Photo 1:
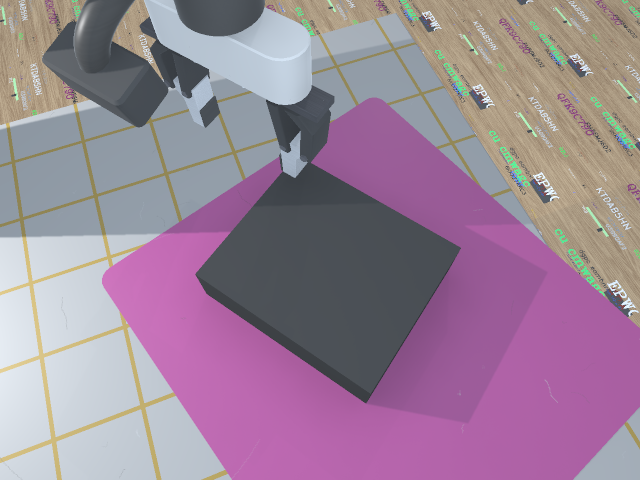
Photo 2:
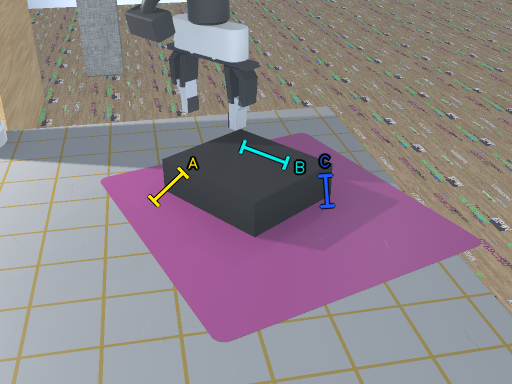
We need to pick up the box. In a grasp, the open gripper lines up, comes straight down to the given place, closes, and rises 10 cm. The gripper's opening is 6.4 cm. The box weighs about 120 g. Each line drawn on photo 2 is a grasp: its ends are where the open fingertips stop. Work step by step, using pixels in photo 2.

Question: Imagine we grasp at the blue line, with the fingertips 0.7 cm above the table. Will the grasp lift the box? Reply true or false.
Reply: Open fingertips: (327, 206) and (325, 175)
Way in: clear.
The fingers overlap it by 2.8 cm from their tips.
They meet a corner or a slope.
That's too steep for friction to hold.
Answer: false
